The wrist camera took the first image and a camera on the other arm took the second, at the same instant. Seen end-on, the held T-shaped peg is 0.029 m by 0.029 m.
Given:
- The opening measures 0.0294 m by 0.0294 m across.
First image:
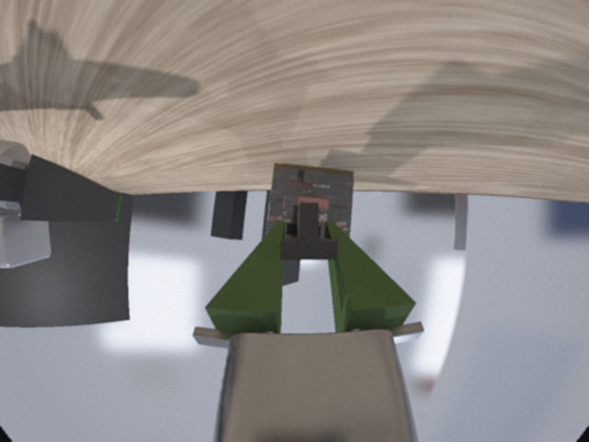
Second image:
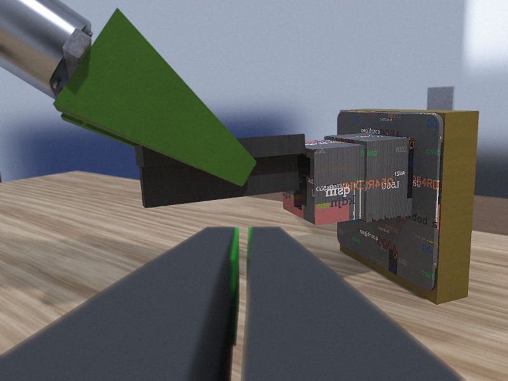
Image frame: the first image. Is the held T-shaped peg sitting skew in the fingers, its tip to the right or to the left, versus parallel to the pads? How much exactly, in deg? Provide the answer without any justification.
0.0 degrees

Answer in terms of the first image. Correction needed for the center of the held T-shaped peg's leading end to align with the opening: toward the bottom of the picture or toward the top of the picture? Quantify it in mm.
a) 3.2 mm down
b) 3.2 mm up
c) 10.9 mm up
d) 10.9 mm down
c

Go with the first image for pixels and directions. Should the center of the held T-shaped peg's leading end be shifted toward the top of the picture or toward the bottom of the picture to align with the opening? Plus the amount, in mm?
10.9 mm up

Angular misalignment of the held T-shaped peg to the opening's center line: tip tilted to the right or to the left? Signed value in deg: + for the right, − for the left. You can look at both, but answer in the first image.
0.0

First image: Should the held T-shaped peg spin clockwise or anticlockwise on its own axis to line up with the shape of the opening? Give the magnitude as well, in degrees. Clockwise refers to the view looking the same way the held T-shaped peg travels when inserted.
5.7 degrees clockwise
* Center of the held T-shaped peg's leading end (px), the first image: (303, 231)
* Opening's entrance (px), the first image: (304, 219)
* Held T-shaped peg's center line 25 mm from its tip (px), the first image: (304, 231)
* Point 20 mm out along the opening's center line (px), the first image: (305, 217)
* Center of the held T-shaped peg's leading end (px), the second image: (293, 162)
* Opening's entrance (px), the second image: (297, 181)
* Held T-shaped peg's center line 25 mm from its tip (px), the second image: (249, 166)
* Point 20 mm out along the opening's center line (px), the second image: (262, 185)
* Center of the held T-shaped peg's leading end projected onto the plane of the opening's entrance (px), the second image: (297, 161)
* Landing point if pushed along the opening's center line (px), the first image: (303, 231)
